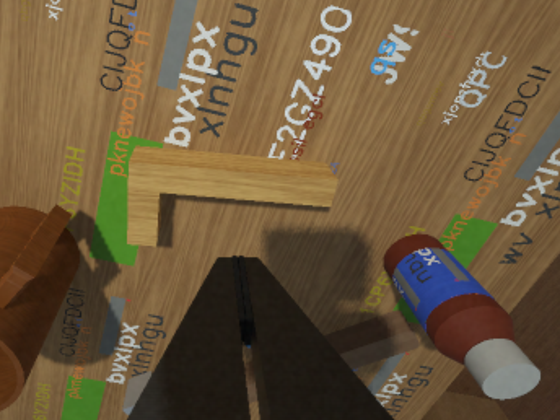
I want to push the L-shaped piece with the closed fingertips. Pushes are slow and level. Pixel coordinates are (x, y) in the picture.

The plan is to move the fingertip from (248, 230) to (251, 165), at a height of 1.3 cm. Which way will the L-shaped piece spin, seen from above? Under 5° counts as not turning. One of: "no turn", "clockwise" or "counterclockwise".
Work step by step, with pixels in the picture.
In the picture, it goes mostly up.
The center of mass is at (209, 184).
The push's line passes right of the center of mass.
Pushing up, right of the center of mass, turns it counterclockwise.
Answer: counterclockwise
